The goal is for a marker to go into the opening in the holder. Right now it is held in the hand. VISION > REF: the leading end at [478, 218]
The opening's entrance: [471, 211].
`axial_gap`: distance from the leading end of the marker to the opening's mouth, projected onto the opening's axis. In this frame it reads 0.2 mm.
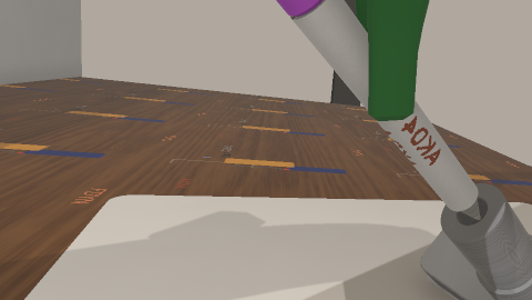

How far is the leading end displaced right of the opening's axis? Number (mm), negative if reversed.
0.5
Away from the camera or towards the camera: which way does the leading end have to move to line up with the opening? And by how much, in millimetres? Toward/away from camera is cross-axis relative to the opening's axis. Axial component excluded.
5.6 mm away
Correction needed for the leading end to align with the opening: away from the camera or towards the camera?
away
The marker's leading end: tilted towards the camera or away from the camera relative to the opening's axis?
away
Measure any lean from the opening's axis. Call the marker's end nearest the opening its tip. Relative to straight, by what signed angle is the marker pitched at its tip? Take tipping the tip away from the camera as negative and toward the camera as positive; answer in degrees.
-6°
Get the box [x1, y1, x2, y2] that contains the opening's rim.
[456, 197, 487, 225]
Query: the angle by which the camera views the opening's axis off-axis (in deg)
44
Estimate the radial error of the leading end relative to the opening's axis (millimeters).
5.6
